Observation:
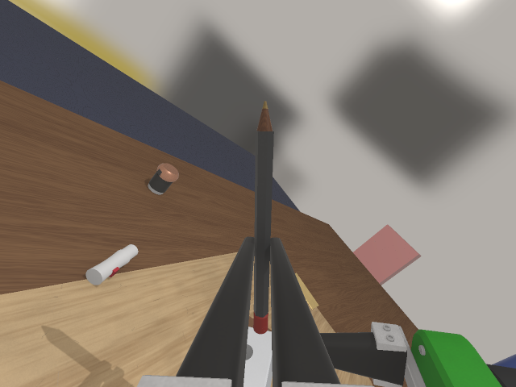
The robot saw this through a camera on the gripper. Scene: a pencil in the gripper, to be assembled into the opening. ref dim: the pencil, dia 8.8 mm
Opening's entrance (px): (244, 351)
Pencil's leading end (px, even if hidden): (260, 329)
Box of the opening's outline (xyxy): [235, 343, 253, 360]
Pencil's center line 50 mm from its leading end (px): (262, 256)
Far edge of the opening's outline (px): (244, 343)
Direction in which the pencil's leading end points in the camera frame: [-0.01, 0.96, 0.28]
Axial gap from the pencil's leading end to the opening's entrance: 0.0193 m
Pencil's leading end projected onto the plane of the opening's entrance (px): (260, 353)
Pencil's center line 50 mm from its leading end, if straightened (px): (262, 256)

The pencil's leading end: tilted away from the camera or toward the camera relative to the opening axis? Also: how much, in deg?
0°

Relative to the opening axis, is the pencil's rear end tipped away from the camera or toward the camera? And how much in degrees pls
0°

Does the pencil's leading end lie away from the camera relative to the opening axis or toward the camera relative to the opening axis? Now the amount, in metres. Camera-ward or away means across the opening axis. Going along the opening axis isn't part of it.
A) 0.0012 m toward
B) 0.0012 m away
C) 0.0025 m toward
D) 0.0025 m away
A
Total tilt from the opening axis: 0°
